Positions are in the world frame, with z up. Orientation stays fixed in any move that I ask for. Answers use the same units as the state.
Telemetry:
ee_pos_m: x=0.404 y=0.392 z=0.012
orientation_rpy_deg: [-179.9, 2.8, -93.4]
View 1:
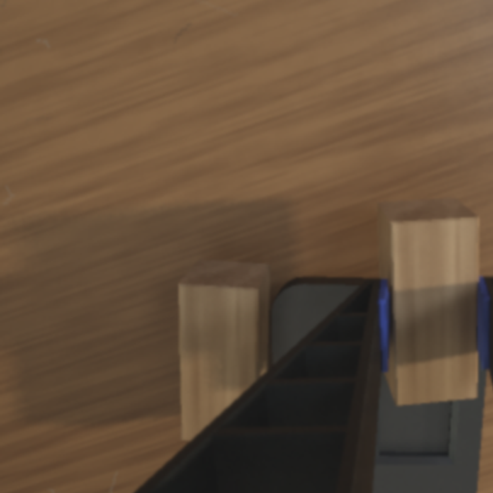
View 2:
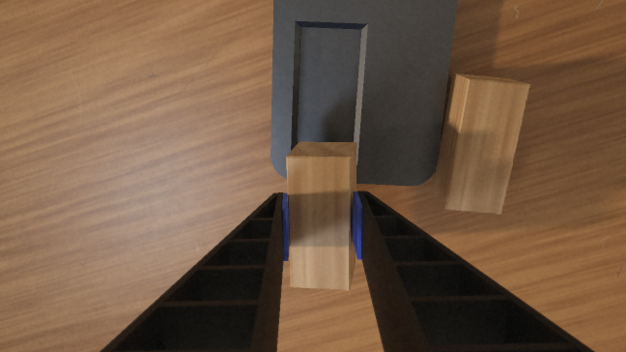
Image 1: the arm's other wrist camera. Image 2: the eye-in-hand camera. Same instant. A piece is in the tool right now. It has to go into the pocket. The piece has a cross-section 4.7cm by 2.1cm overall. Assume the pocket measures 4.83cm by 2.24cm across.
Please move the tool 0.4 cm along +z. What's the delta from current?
x=0.000 y=0.000 z=0.004

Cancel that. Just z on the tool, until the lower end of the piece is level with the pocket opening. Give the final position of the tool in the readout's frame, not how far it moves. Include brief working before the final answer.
Now at x=0.404 y=0.392 z=0.012
Move by x=0.000 y=0.000 z=-0.013
x: 0.404 + 0.000 = 0.404
y: 0.392 + 0.000 = 0.392
z: 0.012 - 0.013 = -0.001
So: x=0.404 y=0.392 z=-0.001
